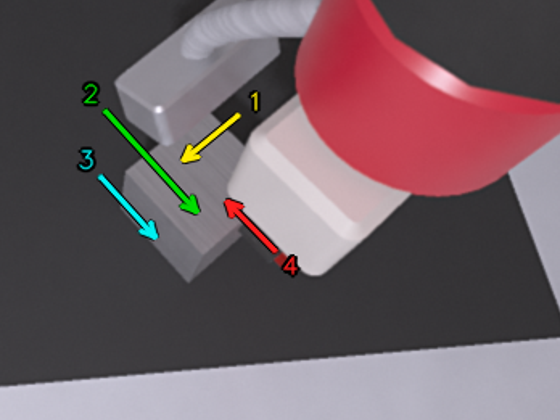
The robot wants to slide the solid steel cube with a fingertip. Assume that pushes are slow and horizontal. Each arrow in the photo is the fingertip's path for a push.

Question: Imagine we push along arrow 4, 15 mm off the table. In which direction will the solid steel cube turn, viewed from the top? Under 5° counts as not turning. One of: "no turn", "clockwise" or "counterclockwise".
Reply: counterclockwise
